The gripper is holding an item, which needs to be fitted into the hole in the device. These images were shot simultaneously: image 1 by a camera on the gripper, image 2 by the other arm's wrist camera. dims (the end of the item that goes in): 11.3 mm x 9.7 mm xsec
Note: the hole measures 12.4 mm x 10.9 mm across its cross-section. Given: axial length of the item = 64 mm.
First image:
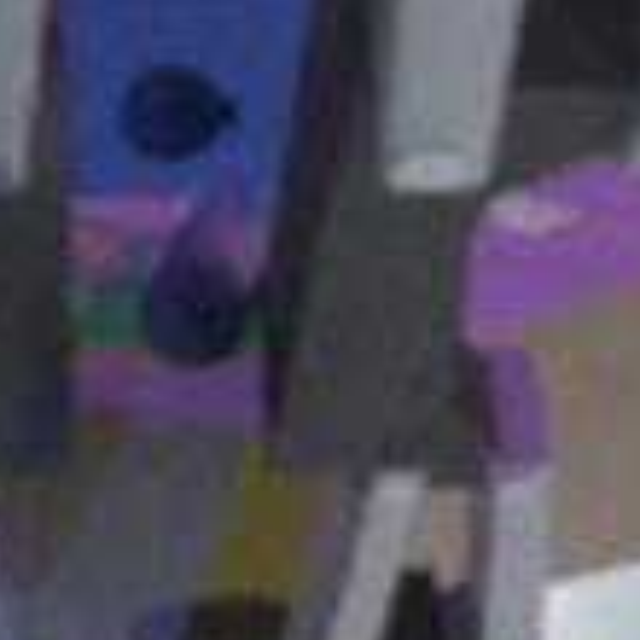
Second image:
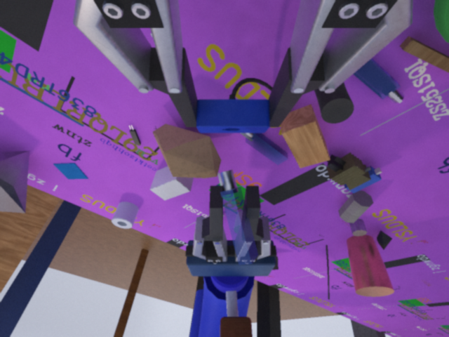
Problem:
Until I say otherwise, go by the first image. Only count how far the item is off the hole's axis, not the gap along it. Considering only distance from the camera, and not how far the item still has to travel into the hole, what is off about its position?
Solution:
It is too close to the camera
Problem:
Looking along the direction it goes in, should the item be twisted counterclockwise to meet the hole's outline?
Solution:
No.
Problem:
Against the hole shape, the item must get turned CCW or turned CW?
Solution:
CW
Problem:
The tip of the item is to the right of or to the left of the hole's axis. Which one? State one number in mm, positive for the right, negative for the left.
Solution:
+4.7
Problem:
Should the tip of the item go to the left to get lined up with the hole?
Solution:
Yes
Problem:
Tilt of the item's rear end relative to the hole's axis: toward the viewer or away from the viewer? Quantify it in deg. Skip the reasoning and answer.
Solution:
2 degrees toward
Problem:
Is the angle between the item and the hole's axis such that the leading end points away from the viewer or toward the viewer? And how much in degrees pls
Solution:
2 degrees away
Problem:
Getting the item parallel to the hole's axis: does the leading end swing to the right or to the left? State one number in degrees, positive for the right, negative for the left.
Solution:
-14
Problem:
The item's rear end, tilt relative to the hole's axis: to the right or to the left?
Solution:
Left
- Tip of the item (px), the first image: (228, 230)
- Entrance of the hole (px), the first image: (171, 114)
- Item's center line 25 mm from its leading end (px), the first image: (167, 377)
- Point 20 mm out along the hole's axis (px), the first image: (177, 213)
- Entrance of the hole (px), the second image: (232, 129)
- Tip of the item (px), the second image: (226, 171)
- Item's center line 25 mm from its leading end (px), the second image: (234, 205)
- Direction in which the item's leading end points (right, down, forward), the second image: [-0.25, -0.97, 0.02]
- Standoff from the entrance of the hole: 28.9 mm
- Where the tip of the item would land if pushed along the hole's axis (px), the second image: (226, 130)
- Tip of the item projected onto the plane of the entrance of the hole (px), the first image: (215, 84)
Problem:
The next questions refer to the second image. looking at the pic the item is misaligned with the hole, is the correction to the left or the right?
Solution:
to the right
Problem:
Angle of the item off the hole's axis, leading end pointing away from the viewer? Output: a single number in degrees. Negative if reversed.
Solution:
-1
